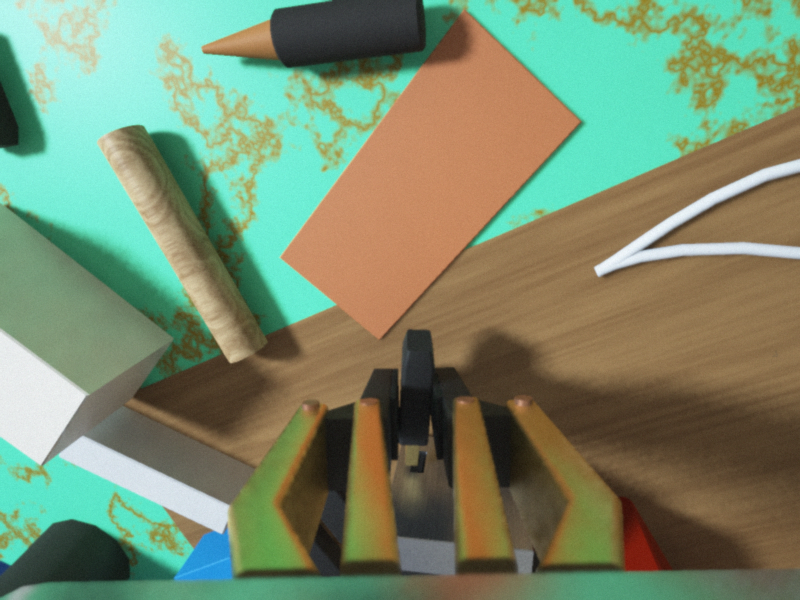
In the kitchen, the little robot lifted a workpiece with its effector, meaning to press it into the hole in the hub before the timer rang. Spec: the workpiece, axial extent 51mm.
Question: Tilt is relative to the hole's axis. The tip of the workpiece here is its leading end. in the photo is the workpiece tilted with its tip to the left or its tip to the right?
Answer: left
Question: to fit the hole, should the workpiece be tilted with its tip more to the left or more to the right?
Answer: right
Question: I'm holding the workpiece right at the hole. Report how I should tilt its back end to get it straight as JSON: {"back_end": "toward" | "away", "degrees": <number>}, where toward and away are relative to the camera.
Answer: {"back_end": "away", "degrees": 11}
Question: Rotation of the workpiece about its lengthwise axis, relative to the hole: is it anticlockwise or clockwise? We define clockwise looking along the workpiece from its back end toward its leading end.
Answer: Anticlockwise
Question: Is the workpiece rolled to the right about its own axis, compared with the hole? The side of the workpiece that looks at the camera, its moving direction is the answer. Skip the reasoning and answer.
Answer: Yes
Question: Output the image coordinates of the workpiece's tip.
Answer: [411, 452]
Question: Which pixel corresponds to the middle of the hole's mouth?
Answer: [418, 461]
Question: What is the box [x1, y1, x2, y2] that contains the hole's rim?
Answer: [409, 450, 427, 473]
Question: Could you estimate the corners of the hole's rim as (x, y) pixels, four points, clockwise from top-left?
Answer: [414, 450], [427, 451], [423, 473], [409, 472]
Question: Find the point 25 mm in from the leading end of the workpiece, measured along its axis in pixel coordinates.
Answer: [414, 402]
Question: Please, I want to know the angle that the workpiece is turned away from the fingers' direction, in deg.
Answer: 66°
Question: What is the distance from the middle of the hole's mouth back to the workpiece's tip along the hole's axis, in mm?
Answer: 3.5 mm
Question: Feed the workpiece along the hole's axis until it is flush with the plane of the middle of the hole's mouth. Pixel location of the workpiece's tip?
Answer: [411, 460]
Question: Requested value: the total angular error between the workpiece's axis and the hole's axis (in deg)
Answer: 12°
